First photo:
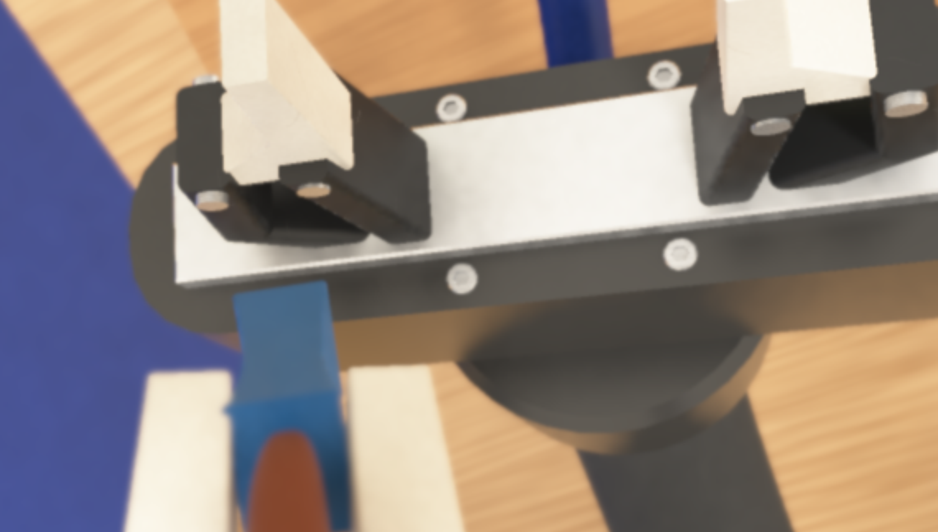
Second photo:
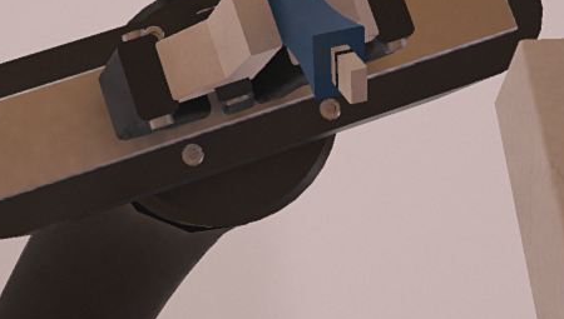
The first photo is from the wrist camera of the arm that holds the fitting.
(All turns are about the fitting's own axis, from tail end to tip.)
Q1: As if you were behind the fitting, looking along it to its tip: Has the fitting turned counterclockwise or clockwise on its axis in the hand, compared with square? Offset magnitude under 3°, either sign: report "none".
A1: counterclockwise
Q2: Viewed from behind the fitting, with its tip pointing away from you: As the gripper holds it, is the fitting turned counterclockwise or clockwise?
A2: counterclockwise
